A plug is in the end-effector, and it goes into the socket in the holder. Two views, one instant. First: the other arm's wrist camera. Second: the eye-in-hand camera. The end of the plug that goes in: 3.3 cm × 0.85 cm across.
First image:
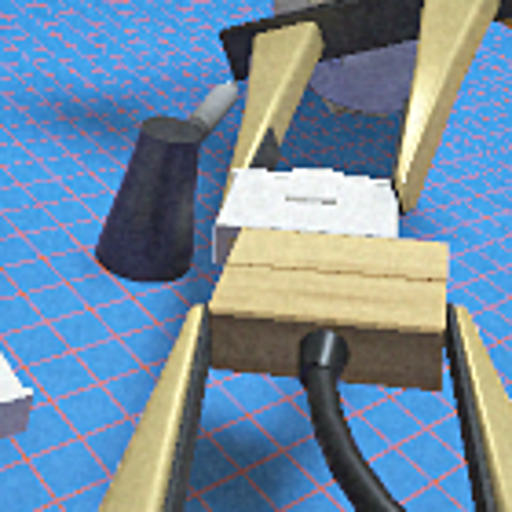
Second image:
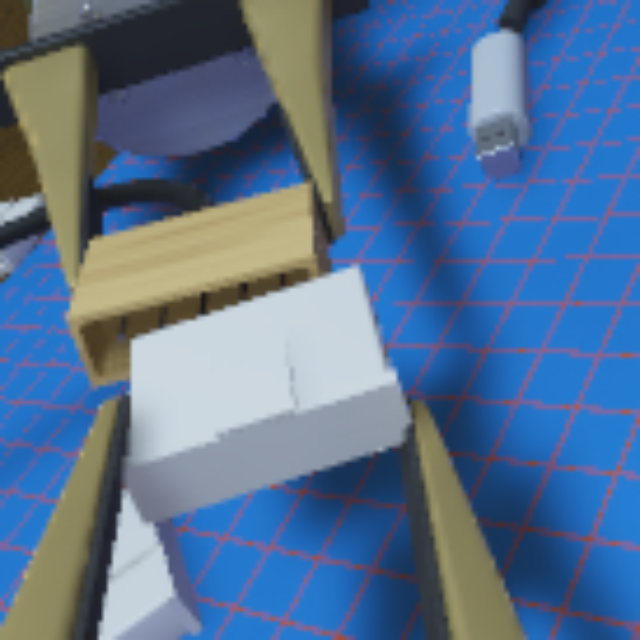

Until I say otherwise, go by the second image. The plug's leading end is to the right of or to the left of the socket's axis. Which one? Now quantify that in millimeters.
right, 7.3 mm
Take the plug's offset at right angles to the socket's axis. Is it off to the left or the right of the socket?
right
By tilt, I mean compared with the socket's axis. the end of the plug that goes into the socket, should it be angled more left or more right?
right
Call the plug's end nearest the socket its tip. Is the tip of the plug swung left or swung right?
It's swung left.
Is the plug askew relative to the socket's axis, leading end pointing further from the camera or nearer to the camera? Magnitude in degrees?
nearer, 4 degrees
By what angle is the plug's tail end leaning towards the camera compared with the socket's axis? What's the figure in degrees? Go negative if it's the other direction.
-4
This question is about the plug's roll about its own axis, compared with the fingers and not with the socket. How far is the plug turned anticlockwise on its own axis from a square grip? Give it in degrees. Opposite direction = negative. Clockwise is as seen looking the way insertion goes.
19
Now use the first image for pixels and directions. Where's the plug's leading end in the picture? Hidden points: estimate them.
(304, 251)
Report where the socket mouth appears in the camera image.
(343, 263)
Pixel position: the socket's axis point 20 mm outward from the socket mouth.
(356, 206)
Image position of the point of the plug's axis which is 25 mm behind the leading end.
(316, 194)
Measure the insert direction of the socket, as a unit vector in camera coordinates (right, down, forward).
[-0.14, 0.34, -0.93]
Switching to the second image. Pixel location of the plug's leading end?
(253, 325)
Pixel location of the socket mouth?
(201, 323)
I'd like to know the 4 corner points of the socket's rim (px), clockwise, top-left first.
(77, 324), (307, 265), (325, 321), (98, 379)
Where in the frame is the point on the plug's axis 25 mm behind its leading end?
(269, 454)
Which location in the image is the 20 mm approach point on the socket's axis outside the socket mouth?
(191, 410)
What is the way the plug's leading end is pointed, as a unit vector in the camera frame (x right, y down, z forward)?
[-0.10, -0.39, 0.92]
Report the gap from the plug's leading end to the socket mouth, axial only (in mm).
3.4 mm
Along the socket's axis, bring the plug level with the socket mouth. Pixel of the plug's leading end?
(254, 312)
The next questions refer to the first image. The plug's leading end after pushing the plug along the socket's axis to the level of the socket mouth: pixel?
(300, 262)
